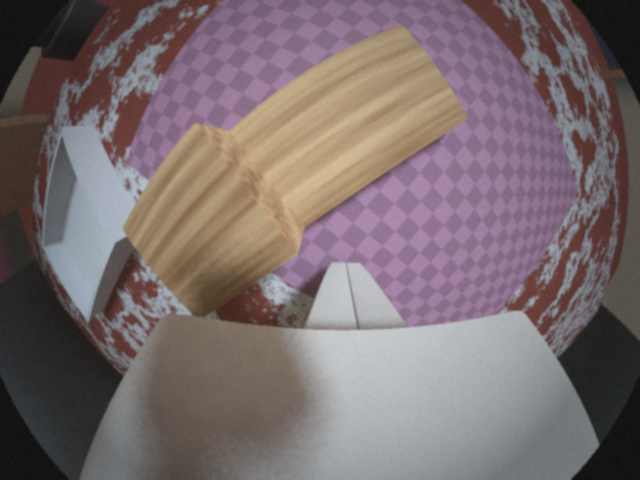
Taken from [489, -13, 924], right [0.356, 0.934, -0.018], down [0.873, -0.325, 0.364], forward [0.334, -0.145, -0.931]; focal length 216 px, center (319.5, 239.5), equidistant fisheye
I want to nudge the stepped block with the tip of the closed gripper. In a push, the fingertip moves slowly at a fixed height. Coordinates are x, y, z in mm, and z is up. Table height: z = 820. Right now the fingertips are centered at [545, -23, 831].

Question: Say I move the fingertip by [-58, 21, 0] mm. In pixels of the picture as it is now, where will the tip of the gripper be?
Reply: [345, 146]

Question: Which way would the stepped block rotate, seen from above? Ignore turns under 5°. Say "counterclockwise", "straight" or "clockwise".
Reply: counterclockwise

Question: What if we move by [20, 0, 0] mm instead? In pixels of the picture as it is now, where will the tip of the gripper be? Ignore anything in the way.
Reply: [355, 305]

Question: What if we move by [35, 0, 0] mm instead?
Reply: [361, 323]
